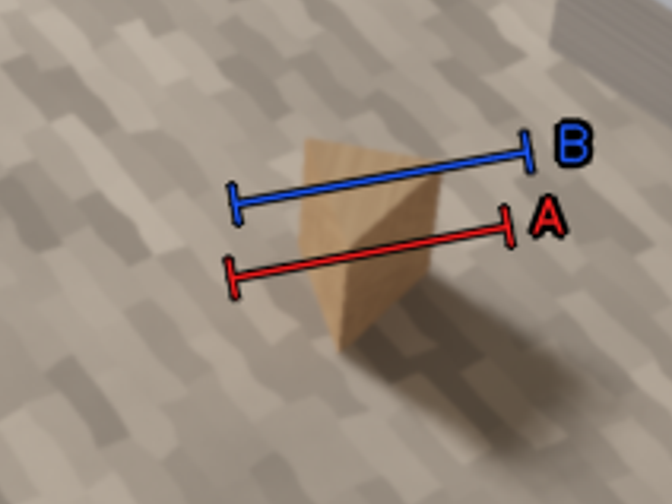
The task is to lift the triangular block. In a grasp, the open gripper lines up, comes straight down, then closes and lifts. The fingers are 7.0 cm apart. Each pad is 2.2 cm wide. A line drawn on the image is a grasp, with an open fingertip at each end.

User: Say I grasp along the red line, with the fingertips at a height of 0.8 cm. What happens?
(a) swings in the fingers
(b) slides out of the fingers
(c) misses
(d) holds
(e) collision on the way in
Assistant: d
